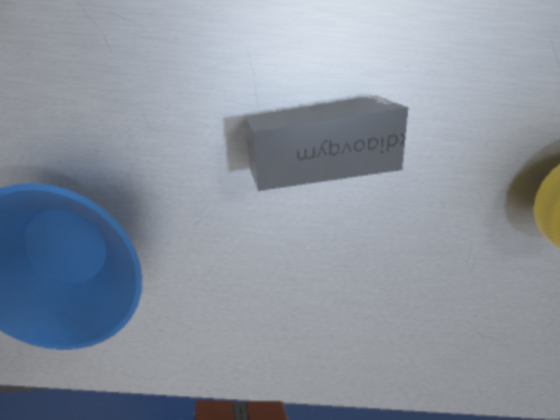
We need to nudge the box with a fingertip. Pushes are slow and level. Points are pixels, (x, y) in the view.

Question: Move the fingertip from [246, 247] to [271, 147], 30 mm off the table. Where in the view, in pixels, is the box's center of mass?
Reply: [318, 141]

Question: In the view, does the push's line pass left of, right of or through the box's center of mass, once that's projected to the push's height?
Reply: Left of it

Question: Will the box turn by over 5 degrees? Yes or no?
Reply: Yes
